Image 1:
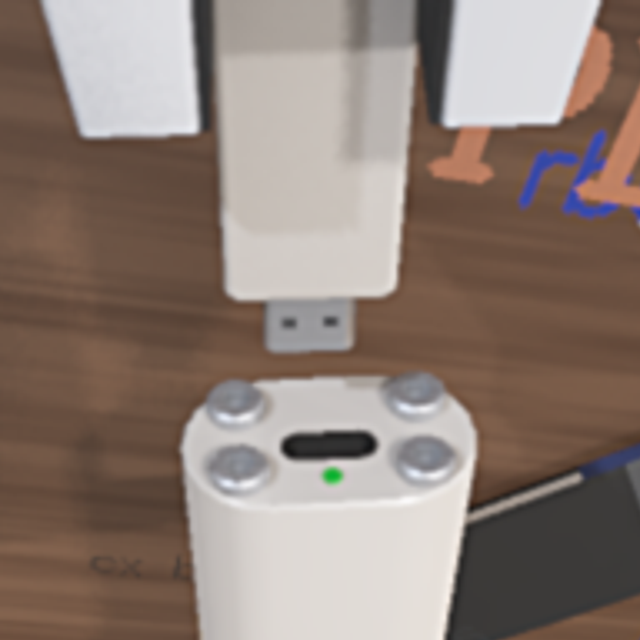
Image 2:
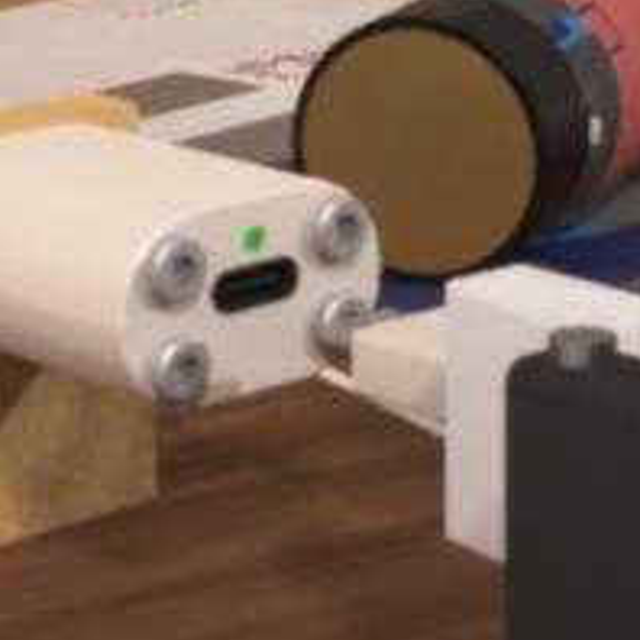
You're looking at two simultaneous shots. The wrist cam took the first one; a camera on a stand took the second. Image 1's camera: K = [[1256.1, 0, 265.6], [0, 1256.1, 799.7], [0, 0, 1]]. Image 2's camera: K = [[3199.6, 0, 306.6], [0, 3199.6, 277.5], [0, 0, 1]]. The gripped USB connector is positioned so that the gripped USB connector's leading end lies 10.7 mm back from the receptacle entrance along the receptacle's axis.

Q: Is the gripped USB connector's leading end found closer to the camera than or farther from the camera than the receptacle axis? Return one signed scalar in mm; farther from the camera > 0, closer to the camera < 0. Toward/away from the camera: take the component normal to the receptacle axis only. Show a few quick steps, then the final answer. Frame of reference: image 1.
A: Image 1: tip at (308, 343), receptacle at (329, 445)
Image 2: tip at (357, 328), receptacle at (255, 285)
Let g be the gap along the axis, d the offset away from image 1's camera, and s the offset to the right in image 1
s ≈ -2.2 mm
In image 1 it looks 9.0 mm out along the axis: 0.71 g + 0.7 d + 0.01 s = 9.0
In image 2 it looks 1.1 mm across the axis (down is positive): 0.95 d + 0.32 s = 1.1
Solving: g = 10.8 mm, d = 1.9 mm
Answer: 1.9
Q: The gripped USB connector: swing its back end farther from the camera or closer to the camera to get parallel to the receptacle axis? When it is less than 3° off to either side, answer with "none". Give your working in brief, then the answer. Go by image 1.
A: Tip at (308, 343)
20 mm back along its center line: (311, 134)
If it were straight, that would be at (311, 134)
The difference has a component of 0.0 px closer to the camera
At about 7.9 px/mm, that's 0.0 / 7.9 = 0.0 mm
Its back end leans asin(0.0 / 20) = 0° that way
Answer: none
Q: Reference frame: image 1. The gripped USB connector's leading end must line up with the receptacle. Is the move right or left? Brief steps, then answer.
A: Tip at (308, 343), receptacle at (329, 445)
Gap along the axis ≈ 10.7 mm
Pushed straight in, it lands at (307, 430)
Its miss has a component of 22.1 px left
Scale that way ≈ 10.18 px/mm
Offset = 22.1 / 10.18 = 2.2 mm
Answer: Right
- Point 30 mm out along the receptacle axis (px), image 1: (339, 159)
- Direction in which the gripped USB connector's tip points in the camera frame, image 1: [0.02, 0.49, 0.87]
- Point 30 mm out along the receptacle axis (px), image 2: (500, 355)
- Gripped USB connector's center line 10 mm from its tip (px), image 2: (439, 352)
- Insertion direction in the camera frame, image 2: [-0.65, -0.18, 0.74]
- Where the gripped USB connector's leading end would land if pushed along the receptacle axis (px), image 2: (274, 304)
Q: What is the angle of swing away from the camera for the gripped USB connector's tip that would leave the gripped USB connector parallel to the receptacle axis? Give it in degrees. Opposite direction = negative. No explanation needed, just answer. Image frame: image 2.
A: 0
